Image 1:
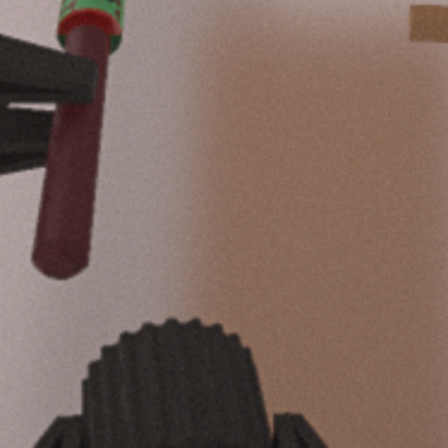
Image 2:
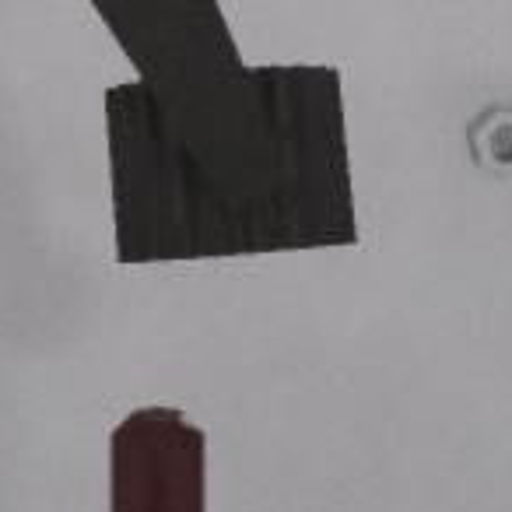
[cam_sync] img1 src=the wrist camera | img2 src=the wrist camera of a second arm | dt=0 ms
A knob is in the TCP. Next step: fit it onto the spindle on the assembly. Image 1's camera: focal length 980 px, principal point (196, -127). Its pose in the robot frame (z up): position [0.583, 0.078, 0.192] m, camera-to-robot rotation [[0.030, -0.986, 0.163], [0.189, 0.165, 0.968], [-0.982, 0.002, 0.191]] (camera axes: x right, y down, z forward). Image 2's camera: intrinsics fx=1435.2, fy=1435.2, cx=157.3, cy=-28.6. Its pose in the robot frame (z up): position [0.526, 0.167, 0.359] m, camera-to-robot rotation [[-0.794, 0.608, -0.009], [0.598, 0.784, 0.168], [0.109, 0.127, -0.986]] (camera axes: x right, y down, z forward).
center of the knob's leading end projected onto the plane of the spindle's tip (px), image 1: (170, 306)
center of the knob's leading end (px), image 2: (237, 252)

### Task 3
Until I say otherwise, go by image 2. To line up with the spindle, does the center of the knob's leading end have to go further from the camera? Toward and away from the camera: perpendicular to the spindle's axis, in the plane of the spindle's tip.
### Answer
no

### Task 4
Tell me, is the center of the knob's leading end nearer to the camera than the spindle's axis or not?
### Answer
no

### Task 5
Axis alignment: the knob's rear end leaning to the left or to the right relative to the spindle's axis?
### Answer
left
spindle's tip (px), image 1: (58, 269)
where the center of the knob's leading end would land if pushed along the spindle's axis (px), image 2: (237, 374)

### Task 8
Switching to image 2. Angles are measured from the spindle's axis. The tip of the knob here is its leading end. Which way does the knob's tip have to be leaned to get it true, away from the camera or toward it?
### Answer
Away

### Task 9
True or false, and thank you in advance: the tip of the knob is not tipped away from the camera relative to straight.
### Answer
True
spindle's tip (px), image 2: (157, 414)
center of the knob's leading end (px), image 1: (169, 382)
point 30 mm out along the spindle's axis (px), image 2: (157, 76)

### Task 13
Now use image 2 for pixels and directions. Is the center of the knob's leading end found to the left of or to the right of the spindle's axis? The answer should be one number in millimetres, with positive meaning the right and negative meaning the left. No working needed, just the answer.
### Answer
7.6

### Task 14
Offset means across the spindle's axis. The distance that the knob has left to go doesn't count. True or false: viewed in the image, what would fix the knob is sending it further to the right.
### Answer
False

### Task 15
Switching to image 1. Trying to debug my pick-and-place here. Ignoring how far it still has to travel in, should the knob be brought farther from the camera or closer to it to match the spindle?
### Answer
Closer

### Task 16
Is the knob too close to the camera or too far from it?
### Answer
Too far

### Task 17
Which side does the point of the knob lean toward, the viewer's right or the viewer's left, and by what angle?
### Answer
The viewer's left, 7°

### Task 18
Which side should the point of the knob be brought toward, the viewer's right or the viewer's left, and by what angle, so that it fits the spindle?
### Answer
The viewer's right, 7°
